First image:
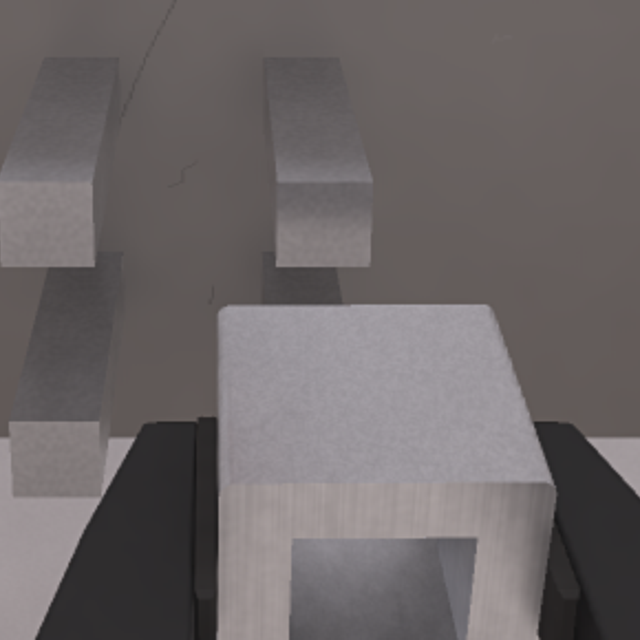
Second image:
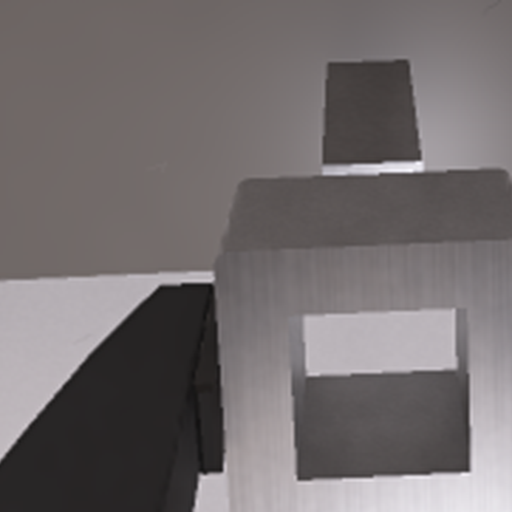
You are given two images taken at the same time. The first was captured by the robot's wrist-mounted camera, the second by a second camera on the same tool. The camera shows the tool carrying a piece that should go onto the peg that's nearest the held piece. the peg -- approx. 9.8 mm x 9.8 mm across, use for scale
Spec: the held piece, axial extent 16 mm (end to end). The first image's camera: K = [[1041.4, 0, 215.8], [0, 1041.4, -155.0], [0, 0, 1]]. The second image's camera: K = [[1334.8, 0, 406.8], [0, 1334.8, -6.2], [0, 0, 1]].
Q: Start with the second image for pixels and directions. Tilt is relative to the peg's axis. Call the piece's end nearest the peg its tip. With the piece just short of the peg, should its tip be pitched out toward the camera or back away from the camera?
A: Out toward the camera
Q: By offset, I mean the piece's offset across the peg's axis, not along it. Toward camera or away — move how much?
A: 2.5 mm away from the camera.
